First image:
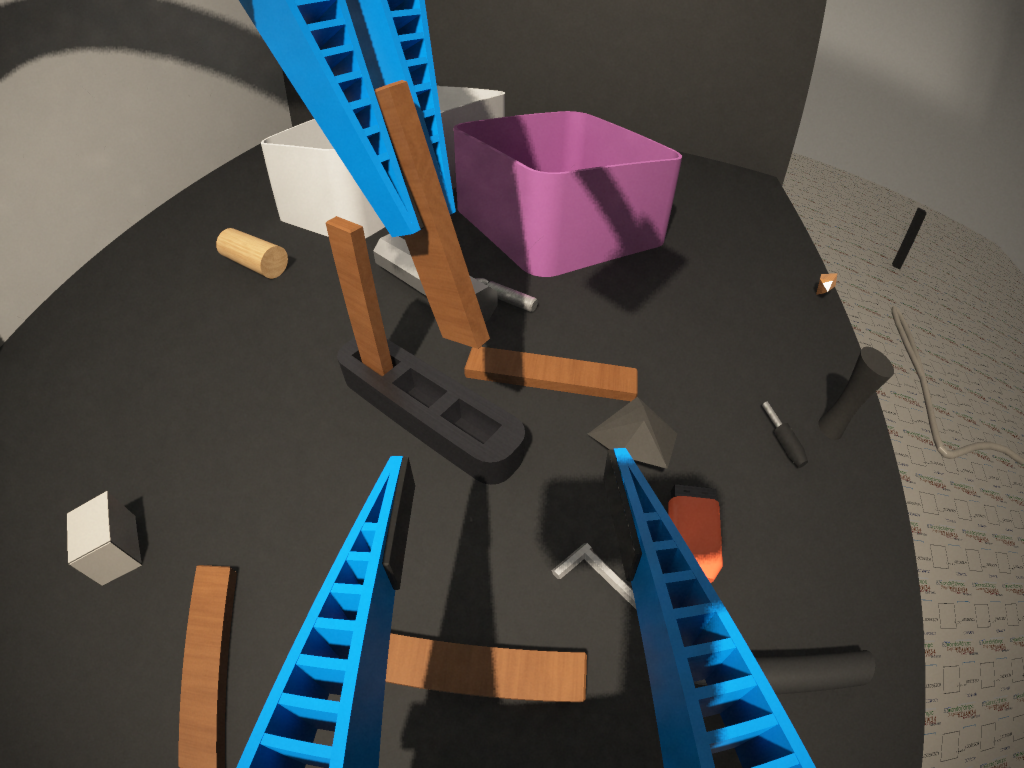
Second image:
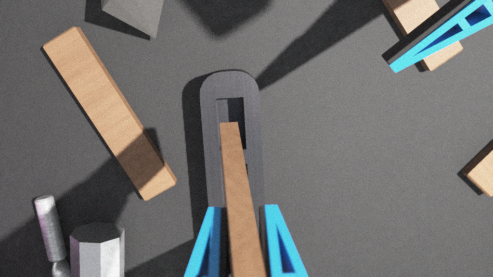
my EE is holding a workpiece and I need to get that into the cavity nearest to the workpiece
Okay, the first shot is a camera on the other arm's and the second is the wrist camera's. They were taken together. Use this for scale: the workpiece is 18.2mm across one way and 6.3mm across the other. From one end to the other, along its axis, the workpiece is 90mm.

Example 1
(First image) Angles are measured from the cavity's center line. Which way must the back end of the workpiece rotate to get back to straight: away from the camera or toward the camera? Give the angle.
Toward the camera, 8°
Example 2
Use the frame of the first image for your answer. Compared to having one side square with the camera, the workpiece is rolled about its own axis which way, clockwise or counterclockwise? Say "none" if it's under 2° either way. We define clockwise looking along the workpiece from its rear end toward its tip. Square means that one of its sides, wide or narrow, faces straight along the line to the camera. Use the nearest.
counterclockwise
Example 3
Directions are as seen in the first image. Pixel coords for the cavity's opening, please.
[470, 420]
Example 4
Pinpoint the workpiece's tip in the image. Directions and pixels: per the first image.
[466, 339]
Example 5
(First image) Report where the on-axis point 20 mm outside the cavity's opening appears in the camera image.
[467, 389]
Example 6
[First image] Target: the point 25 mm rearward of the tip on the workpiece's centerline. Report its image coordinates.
[444, 279]
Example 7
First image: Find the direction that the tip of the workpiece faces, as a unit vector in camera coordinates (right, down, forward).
[0.23, 0.74, 0.64]
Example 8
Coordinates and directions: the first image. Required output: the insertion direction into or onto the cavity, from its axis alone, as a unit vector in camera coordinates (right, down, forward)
[-0.01, 0.68, 0.73]
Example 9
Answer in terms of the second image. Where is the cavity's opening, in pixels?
[231, 124]
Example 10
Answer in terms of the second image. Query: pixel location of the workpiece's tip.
[229, 144]
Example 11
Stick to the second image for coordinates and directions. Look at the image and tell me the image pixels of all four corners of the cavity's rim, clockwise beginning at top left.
[215, 98], [243, 97], [246, 149], [219, 151]
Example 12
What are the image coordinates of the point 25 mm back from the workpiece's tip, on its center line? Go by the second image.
[234, 182]
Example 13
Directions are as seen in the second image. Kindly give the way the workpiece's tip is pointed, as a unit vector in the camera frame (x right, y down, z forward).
[-0.09, -0.45, 0.89]
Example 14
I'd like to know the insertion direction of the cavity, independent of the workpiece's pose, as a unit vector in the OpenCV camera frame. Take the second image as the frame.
[-0.02, -0.21, 0.98]
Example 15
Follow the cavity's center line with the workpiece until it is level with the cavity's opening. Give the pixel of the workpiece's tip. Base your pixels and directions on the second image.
[231, 121]
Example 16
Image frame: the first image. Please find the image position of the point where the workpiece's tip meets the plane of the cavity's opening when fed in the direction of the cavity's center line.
[472, 421]
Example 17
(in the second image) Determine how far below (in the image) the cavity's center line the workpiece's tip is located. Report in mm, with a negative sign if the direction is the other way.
-1.2
